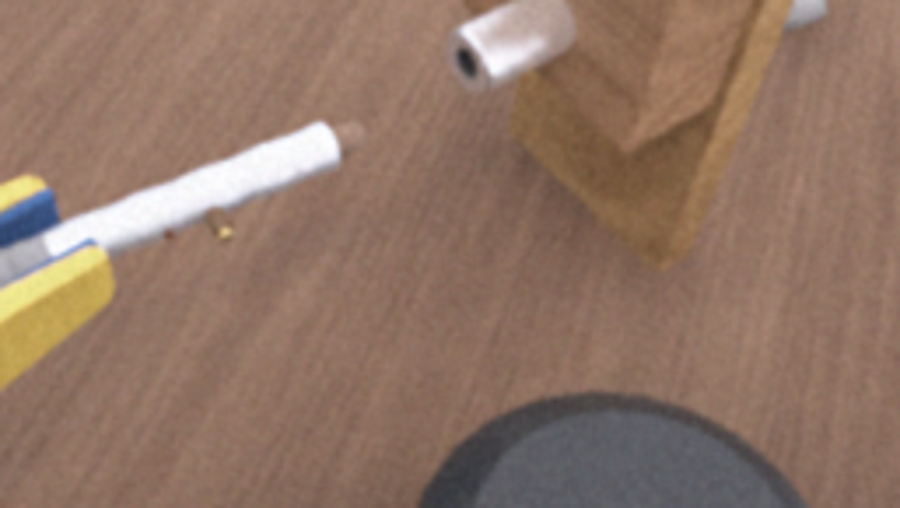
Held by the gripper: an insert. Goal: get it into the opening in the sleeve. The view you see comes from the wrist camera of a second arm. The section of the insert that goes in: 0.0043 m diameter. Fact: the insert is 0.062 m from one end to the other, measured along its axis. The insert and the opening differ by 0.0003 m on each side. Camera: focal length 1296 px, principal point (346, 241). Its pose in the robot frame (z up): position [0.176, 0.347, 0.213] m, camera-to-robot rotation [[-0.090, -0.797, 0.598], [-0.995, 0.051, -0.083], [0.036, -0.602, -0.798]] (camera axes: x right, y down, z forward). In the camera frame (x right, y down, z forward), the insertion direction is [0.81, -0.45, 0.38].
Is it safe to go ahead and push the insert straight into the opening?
No. Swing the insert's rear end 5° toward the bottom of the picture and 3° to the near side, pivoting on its leading end. Move the insert 2 mm toward the top of the picture and 2 mm to the far side. Then push it straight in.
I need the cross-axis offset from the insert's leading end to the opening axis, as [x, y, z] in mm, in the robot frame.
[2.6, 1.6, -0.9]
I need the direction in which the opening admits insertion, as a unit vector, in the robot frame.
[0.51, -0.86, 0.00]
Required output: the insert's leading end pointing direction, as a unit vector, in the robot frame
[0.41, -0.91, -0.01]
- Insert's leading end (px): (360, 133)
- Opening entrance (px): (466, 63)
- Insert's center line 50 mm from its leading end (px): (40, 260)
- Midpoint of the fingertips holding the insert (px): (77, 234)
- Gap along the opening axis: 23 mm
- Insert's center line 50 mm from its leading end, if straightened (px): (58, 289)
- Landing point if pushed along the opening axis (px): (479, 71)
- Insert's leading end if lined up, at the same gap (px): (347, 124)
